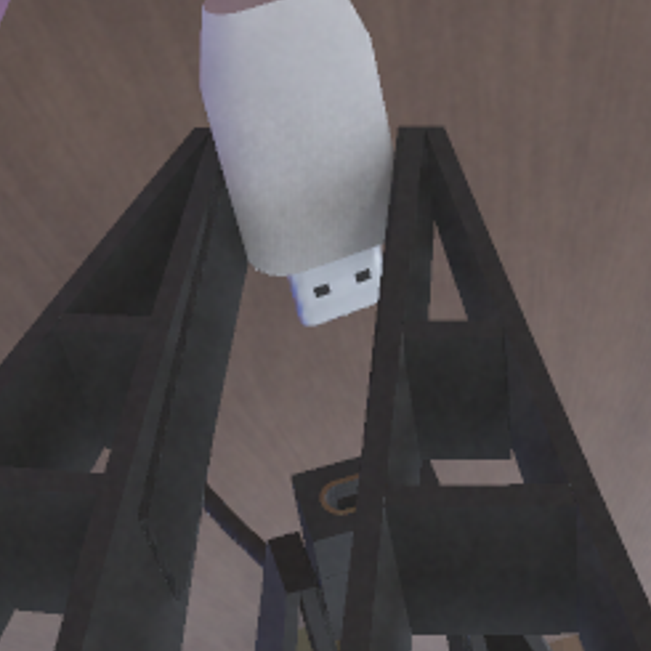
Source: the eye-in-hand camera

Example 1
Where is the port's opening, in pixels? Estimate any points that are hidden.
x=368, y=489

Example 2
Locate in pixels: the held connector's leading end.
x=345, y=307

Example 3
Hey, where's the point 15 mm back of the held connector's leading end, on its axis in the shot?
x=308, y=157

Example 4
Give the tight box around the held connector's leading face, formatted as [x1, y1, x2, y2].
[299, 286, 391, 327]

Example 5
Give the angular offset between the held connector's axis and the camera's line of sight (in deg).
54

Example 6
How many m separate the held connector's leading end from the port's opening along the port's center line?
0.0302 m

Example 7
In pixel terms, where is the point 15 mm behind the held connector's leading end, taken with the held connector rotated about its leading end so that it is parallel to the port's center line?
x=333, y=184

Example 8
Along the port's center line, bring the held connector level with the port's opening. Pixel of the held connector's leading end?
x=367, y=491

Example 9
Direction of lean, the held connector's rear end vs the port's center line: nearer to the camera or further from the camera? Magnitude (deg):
15° further

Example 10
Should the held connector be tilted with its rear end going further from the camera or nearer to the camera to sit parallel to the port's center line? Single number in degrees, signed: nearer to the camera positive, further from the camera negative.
15

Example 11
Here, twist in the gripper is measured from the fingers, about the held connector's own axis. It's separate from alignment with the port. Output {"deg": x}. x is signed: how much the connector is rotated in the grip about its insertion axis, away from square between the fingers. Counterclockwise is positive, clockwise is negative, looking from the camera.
{"deg": 26}

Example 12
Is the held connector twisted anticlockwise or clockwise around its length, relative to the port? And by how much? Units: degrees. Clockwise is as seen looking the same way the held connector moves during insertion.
4° anticlockwise

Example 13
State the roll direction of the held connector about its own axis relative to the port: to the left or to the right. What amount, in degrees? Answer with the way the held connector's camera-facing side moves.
4° right

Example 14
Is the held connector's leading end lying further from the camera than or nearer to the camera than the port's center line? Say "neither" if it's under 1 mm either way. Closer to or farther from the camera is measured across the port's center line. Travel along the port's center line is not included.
neither

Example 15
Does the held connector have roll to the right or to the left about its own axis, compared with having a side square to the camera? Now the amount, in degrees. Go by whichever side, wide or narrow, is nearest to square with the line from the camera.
10° right

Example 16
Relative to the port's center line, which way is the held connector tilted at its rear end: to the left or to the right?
left

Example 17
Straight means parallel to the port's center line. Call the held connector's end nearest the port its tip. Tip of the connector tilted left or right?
Right
